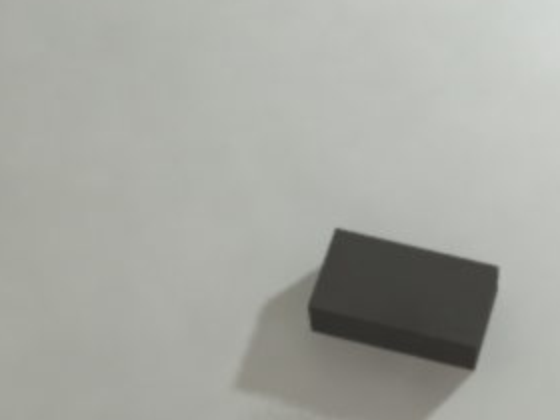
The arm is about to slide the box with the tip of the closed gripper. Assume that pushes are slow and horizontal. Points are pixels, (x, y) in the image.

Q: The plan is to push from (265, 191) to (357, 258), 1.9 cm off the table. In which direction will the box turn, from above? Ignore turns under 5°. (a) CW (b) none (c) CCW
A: b
